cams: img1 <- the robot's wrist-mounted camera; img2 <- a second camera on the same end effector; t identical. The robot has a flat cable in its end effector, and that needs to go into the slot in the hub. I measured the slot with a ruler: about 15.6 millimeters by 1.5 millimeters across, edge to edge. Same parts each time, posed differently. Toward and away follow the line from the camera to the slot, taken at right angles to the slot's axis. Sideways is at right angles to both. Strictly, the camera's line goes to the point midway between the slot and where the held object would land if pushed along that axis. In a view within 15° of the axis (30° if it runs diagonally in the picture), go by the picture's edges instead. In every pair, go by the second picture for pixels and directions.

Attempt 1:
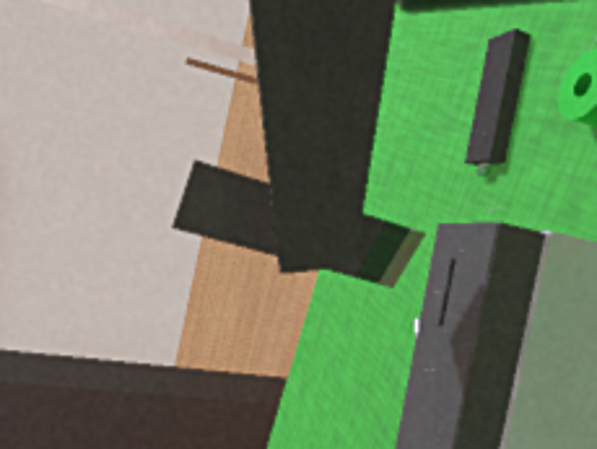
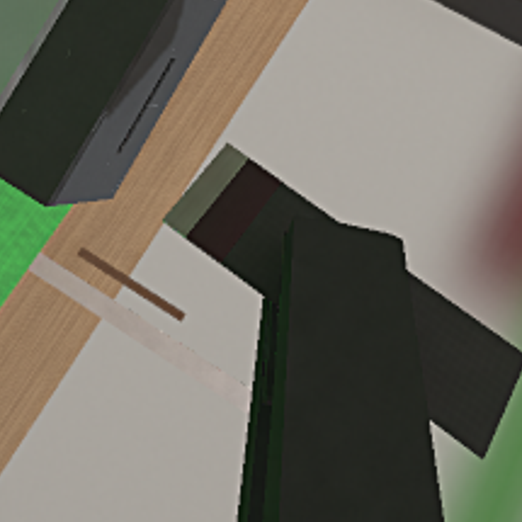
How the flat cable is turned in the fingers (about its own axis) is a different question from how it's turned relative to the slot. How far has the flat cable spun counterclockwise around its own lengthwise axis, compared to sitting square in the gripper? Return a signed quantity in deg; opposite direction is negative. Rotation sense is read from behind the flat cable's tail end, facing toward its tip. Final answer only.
18

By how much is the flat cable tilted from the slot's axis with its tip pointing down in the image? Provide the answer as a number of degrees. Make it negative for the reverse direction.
-5

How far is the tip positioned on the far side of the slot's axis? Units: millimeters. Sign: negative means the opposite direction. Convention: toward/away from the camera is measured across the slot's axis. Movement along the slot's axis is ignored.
-0.8

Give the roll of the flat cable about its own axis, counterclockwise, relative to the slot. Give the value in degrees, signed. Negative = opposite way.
-33
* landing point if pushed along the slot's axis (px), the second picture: [124, 137]

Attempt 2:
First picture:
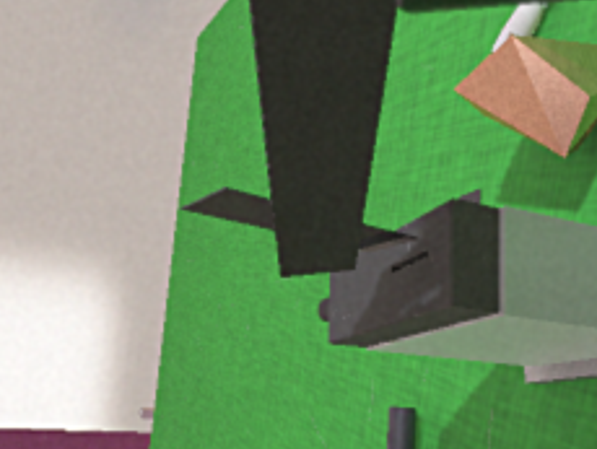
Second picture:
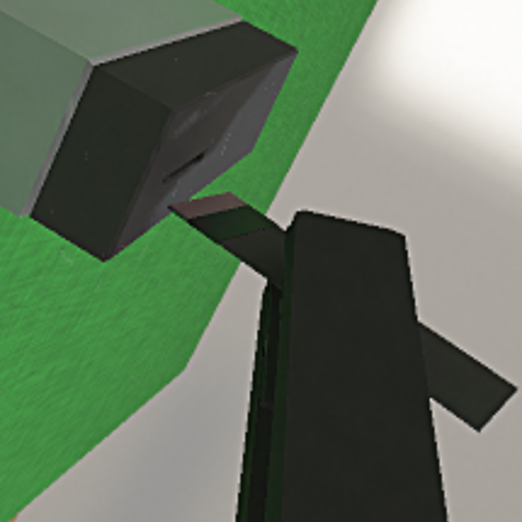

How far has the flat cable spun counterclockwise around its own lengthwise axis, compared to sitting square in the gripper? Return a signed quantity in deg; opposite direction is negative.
-22

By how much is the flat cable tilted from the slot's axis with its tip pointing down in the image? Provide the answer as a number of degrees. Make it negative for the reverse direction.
-4

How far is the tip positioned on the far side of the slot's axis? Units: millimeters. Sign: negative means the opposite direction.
2.2

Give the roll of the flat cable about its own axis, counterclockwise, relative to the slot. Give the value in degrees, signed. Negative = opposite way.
-1
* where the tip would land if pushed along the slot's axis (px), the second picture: [177, 186]

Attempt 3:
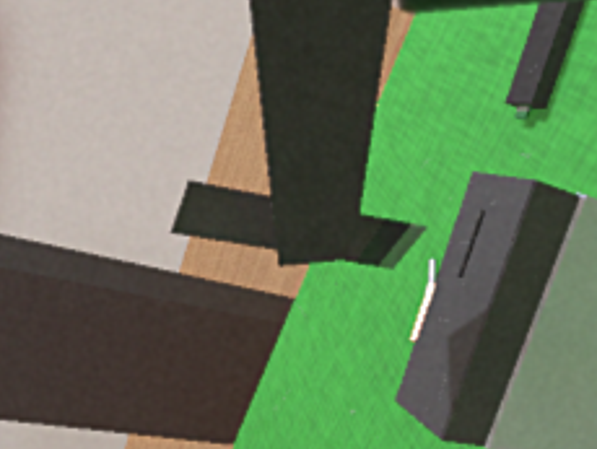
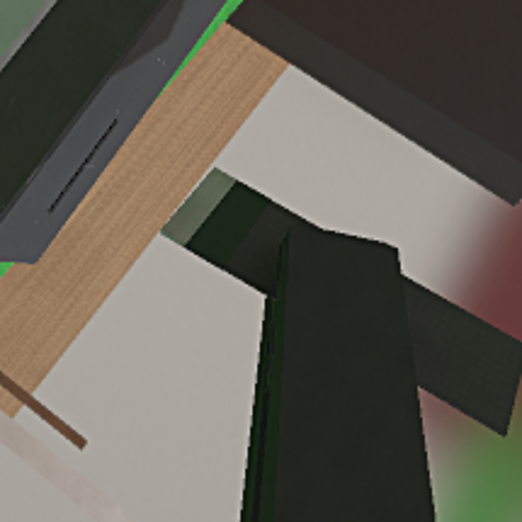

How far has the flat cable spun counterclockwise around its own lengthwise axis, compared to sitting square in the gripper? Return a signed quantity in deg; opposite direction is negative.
0

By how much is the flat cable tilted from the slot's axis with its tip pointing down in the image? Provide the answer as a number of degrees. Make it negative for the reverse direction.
5

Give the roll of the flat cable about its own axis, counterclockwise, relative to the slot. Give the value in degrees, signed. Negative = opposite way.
-42
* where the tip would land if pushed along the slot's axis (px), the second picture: [103, 138]

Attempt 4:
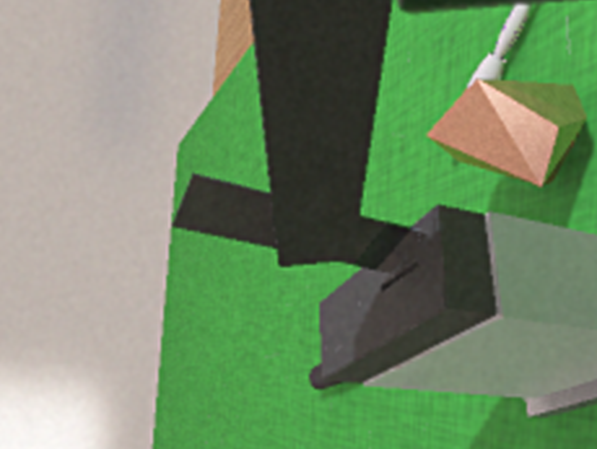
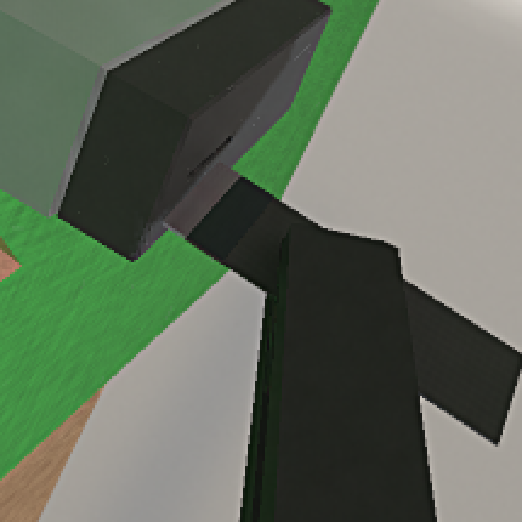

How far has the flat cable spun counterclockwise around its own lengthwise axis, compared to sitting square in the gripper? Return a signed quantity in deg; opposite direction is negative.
0

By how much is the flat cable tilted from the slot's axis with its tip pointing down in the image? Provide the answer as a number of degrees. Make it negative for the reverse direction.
-3

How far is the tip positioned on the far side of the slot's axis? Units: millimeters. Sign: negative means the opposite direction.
-2.5

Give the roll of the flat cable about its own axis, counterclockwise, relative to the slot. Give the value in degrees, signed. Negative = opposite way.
13
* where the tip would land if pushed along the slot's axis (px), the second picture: [188, 189]

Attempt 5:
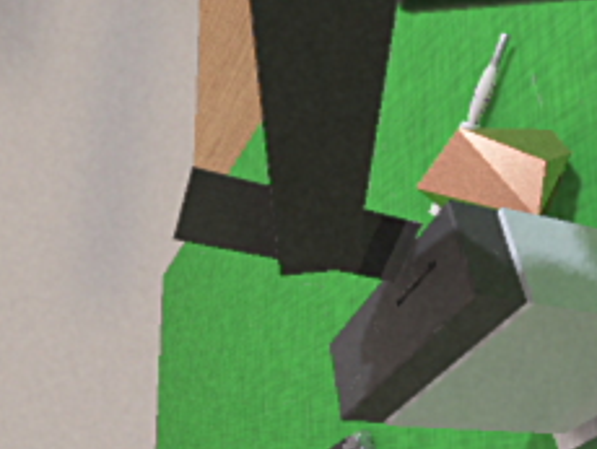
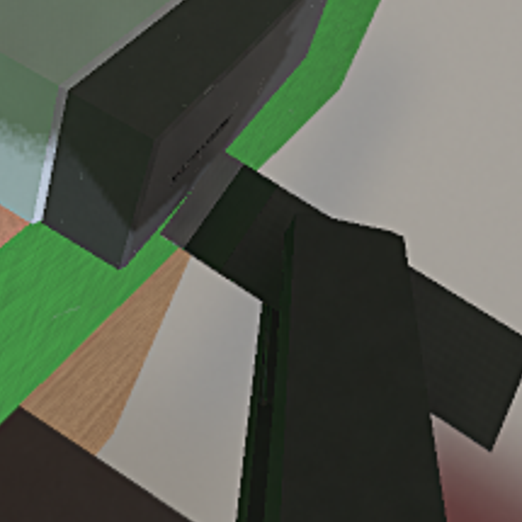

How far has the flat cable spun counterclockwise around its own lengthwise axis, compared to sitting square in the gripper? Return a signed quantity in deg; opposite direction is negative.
25

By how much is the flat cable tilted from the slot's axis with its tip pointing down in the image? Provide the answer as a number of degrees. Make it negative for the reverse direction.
-2

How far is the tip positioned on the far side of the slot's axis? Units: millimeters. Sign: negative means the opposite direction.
5.4

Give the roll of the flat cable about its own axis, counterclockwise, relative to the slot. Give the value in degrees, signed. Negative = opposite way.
25
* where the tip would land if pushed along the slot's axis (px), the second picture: [188, 189]

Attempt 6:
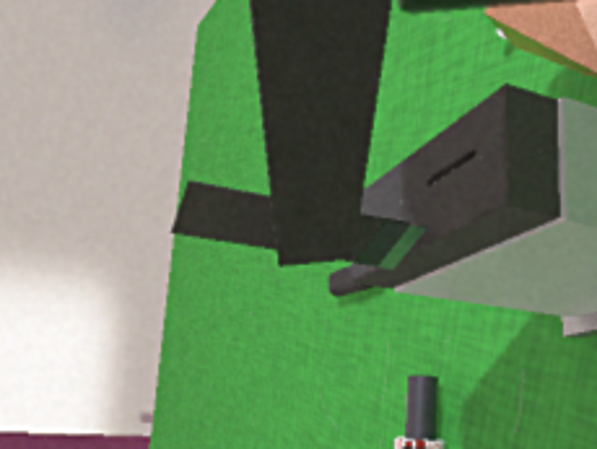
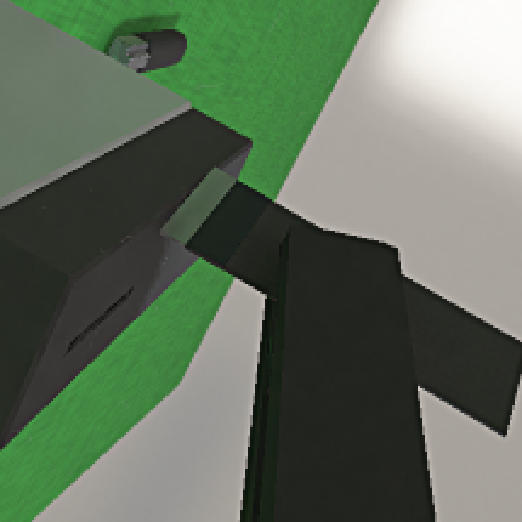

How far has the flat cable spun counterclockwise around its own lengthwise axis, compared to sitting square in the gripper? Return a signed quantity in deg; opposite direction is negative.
0

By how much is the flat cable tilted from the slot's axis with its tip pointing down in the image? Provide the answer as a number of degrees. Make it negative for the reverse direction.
0

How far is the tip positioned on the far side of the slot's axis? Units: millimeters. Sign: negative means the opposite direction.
6.4

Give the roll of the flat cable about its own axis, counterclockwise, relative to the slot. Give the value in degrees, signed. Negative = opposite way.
21
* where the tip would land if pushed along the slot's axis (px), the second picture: [187, 197]
